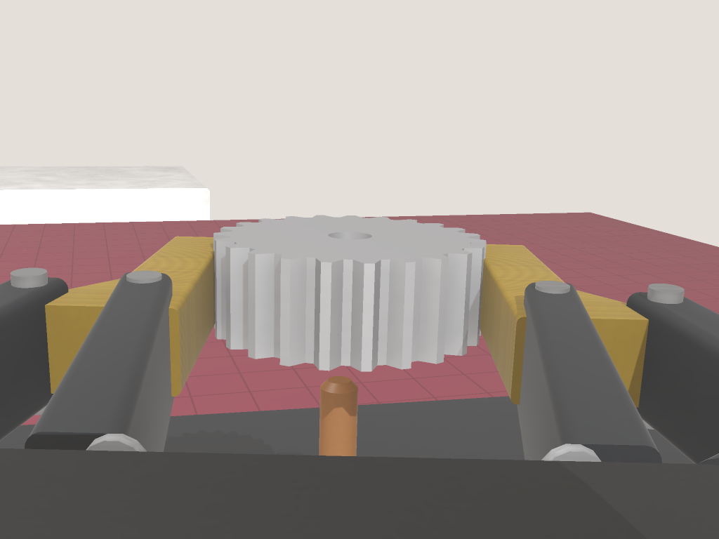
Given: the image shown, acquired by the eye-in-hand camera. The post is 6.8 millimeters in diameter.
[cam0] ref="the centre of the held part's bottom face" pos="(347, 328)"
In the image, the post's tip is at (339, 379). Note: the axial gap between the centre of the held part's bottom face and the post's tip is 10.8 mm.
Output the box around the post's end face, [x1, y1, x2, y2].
[327, 376, 350, 383]

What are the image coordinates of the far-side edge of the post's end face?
(339, 376)

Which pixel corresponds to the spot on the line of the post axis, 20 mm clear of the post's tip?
(341, 269)

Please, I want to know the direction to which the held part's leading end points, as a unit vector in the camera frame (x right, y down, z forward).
[-0.03, 0.98, 0.21]

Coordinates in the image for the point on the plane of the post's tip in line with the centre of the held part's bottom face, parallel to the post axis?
(346, 388)

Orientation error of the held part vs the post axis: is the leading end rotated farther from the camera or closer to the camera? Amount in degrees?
0°

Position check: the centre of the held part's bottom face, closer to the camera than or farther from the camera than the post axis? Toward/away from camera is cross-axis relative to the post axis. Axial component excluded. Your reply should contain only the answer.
closer

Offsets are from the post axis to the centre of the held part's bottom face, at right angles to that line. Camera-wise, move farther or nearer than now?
Farther

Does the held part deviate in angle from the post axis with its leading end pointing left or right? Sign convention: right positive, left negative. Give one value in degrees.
0

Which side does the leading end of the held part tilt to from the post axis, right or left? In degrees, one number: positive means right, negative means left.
0
